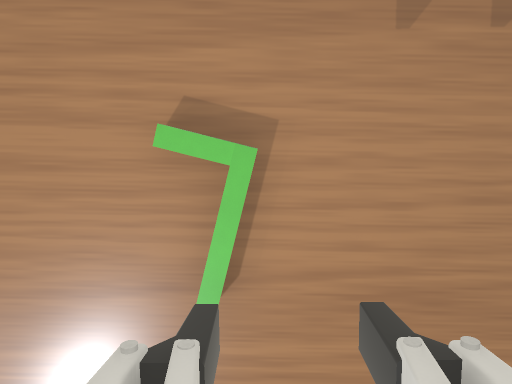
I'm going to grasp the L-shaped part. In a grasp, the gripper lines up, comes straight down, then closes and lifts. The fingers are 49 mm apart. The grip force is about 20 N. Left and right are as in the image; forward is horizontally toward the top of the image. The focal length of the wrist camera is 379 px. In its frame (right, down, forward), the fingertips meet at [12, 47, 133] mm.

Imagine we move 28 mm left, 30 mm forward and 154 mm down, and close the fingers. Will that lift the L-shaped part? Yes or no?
Yes
